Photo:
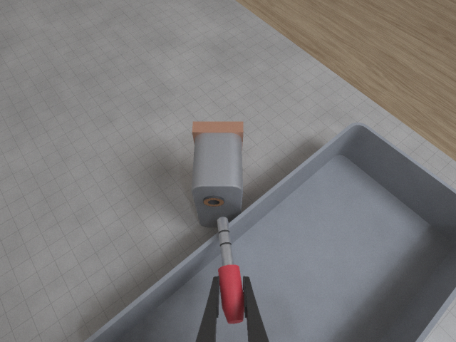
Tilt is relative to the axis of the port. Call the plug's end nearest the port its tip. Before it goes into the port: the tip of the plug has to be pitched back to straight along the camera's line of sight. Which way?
Toward the lens
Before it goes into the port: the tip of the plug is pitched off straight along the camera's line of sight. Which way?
Away from the lens
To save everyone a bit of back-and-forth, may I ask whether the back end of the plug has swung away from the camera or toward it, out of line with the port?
Toward
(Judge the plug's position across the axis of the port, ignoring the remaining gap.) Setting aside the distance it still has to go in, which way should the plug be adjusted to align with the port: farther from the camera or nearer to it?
Nearer
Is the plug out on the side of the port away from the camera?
Yes
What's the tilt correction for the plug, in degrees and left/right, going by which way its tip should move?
7° right
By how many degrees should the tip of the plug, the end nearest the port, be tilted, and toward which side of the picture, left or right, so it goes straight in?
7° to the right
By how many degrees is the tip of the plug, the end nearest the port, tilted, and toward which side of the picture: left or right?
7° to the left
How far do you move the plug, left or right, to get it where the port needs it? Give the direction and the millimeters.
5.2 mm left
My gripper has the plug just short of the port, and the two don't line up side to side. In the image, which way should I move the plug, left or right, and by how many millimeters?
Left, 5.2 mm
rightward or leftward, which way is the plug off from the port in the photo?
rightward
